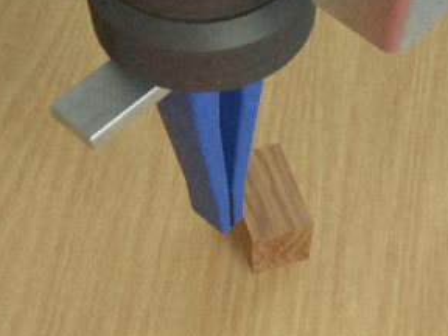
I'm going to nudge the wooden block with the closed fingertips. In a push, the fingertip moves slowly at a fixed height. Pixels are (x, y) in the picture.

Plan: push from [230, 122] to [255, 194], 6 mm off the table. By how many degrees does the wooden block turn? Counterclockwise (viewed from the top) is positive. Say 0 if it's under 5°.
0
